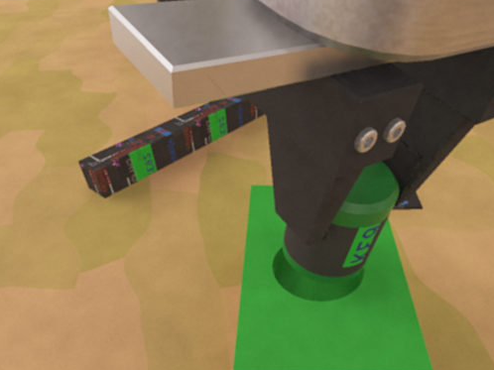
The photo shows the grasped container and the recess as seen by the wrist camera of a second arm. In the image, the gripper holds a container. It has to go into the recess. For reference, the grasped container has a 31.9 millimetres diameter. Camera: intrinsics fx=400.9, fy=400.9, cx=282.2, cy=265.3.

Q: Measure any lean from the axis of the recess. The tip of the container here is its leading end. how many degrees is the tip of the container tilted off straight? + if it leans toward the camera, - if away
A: -4.2°
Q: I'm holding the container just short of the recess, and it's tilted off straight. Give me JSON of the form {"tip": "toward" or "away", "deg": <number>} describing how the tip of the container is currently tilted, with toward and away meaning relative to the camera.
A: {"tip": "away", "deg": 4.2}
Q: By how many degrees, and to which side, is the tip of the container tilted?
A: 9.4° to the left
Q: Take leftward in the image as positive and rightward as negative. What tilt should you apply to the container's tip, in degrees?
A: -9.4°
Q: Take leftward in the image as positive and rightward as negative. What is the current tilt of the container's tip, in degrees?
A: 9.4°
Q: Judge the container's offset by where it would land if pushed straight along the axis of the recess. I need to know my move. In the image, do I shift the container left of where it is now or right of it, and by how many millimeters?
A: Left of it, 1 mm
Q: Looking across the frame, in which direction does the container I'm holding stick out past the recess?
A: To the right.
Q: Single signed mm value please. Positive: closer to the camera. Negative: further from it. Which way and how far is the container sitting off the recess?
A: -3
